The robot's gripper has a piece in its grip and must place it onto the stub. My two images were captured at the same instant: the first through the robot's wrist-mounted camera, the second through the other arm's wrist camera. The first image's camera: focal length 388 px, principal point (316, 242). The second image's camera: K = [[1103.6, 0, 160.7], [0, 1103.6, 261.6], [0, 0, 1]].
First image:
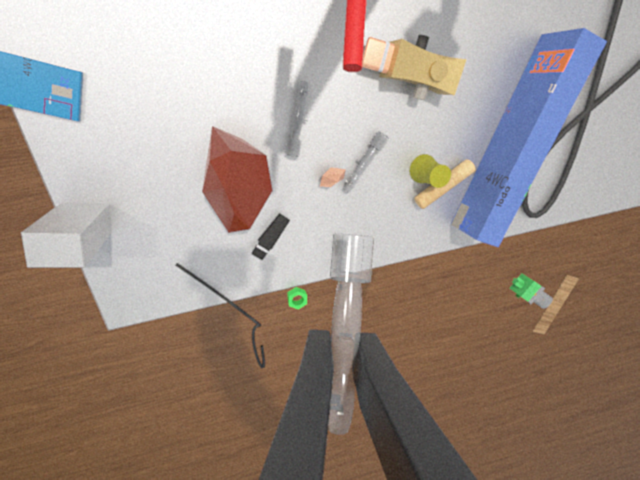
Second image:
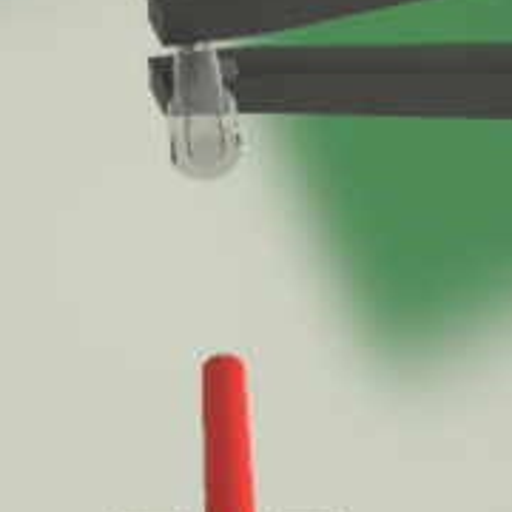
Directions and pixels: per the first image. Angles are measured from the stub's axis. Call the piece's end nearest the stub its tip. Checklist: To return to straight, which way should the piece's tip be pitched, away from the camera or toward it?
The tip should be pitched 2° away from the camera.
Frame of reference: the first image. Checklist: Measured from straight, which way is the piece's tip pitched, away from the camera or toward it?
The tip is pitched 2° toward the camera.
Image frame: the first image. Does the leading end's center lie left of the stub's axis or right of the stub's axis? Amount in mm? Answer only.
right, 3.2 mm
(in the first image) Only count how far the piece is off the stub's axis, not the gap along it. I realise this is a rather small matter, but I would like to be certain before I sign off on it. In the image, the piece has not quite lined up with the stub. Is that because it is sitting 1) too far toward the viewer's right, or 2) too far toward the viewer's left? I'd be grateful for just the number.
1
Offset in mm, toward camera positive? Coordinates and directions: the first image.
-1.6 mm
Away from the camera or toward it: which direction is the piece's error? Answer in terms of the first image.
Away from the camera.
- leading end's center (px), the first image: (353, 234)
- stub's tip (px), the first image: (352, 68)
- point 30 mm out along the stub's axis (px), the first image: (345, 179)
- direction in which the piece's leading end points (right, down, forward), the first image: [0.08, -1.00, -0.02]
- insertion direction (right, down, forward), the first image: [0.07, -1.00, 0.02]
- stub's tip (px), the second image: (223, 369)
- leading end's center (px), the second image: (206, 151)
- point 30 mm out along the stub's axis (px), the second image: (216, 225)
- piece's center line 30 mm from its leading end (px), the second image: (195, 61)
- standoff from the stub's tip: 44.5 mm
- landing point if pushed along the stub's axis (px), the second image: (213, 349)
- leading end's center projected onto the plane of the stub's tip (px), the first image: (364, 71)
